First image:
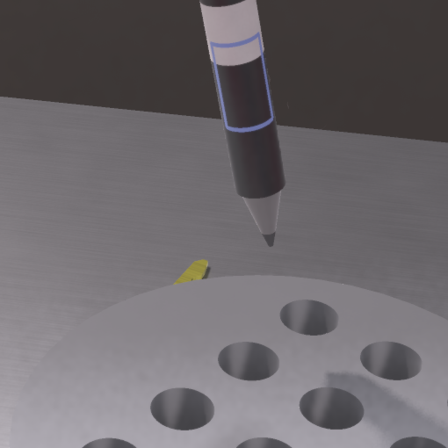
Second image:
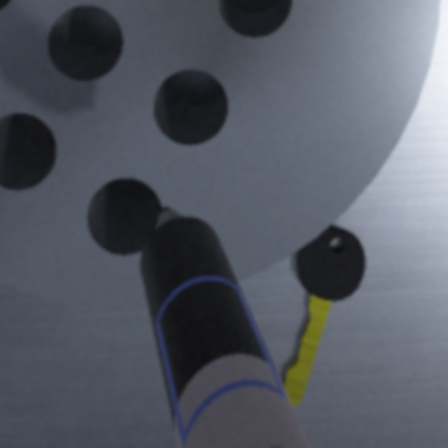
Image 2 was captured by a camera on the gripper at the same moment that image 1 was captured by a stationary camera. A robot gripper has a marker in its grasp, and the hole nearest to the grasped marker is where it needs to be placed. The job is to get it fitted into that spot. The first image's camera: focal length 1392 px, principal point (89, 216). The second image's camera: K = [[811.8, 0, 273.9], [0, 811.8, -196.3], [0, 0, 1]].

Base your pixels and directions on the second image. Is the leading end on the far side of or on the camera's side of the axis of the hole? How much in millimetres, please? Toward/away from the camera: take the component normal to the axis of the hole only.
Far side, 9 mm
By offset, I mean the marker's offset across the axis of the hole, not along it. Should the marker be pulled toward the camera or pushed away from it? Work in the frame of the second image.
pulled
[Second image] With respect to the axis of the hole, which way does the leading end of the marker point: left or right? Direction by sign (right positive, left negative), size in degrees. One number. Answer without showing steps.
-13
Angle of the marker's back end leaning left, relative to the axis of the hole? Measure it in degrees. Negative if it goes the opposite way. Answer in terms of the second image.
-13
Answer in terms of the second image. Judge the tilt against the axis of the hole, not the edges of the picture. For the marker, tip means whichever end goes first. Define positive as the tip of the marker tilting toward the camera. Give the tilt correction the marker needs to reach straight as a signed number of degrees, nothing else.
3
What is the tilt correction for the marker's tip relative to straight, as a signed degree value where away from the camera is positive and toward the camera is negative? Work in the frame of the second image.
-3°
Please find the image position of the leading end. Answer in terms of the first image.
(270, 245)
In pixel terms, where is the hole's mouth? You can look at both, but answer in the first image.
(248, 360)
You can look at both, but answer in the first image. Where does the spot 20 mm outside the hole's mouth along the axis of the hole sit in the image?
(253, 307)
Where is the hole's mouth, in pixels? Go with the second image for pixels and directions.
(190, 107)
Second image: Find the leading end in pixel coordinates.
(165, 209)
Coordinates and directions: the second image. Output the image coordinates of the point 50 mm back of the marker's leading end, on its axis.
(213, 357)
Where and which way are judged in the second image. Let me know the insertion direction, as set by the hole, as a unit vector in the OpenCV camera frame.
[-0.04, 0.06, 1.00]
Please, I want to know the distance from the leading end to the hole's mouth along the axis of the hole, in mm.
37 mm
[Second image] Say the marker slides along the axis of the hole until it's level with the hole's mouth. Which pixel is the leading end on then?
(179, 144)
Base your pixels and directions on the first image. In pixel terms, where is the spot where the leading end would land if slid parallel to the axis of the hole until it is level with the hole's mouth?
(261, 344)
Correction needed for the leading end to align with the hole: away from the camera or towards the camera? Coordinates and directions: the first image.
Towards
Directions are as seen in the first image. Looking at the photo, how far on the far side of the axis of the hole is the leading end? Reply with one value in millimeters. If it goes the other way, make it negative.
9
